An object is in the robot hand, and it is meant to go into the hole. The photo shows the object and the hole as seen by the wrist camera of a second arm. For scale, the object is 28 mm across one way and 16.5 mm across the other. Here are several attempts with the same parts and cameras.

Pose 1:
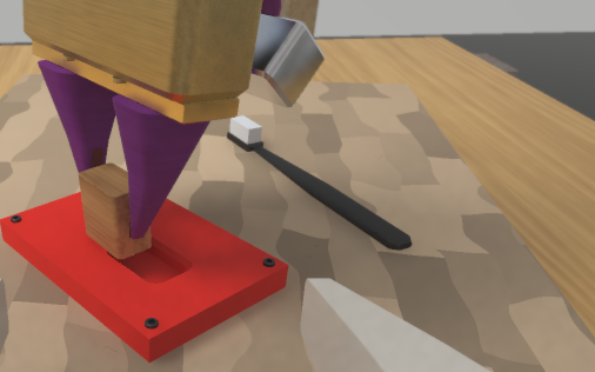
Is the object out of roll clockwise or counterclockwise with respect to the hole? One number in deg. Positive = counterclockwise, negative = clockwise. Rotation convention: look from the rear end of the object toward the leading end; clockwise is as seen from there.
-4
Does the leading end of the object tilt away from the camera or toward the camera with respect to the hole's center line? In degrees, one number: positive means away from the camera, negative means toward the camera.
0
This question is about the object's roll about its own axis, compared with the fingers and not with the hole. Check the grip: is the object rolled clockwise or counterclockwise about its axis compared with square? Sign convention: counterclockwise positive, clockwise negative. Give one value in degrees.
0
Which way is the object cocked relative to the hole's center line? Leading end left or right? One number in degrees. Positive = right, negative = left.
3
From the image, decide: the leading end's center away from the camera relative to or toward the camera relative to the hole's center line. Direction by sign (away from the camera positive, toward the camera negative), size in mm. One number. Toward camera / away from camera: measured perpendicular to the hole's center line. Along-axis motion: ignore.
9.9
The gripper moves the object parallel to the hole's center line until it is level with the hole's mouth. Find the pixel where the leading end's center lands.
(118, 245)
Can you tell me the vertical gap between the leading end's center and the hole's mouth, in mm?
2.8

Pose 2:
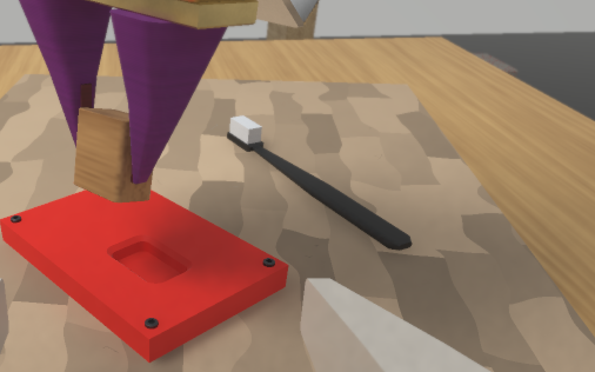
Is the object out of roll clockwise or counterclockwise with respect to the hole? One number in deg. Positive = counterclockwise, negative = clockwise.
0
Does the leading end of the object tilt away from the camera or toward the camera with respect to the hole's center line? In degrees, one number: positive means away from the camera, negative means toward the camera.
-13
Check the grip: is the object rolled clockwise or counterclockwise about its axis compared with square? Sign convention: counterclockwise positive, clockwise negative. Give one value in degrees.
-1
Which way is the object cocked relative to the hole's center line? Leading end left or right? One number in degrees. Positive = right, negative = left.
-8
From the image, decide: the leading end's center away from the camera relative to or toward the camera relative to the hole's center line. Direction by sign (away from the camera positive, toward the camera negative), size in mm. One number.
-3.6
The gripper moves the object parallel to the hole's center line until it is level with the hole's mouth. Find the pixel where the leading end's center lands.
(114, 263)
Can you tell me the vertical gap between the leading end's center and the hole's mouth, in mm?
31.2

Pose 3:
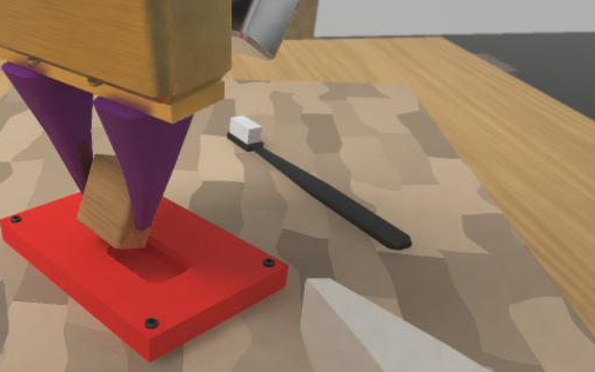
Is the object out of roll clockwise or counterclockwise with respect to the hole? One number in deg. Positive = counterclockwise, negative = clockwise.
2
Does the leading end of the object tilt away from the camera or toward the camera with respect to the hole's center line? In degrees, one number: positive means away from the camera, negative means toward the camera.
-9
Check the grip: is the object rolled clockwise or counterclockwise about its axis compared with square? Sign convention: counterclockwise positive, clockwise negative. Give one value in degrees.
1
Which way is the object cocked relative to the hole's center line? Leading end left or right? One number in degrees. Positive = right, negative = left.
-19
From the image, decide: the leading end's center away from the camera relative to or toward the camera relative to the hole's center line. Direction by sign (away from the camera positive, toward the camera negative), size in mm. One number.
7.1
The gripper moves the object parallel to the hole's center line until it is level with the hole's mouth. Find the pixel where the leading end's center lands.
(111, 249)
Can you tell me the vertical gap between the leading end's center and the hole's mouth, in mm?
8.1

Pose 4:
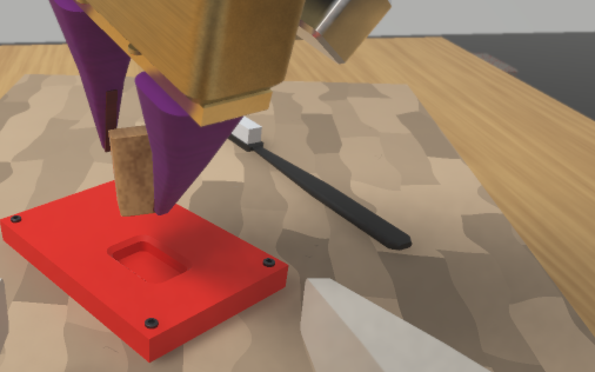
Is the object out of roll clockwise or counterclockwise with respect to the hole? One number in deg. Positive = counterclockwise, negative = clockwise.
-32
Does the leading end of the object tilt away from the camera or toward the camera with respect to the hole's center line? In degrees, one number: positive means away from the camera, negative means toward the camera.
-14
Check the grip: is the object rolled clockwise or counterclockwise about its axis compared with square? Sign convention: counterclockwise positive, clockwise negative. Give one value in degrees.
-24
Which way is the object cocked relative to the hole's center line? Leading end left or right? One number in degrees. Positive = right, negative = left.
5
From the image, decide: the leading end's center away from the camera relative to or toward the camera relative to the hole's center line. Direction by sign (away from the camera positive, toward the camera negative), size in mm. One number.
-1.9
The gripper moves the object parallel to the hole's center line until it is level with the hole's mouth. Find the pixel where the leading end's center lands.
(142, 260)
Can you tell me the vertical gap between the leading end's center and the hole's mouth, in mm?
24.3
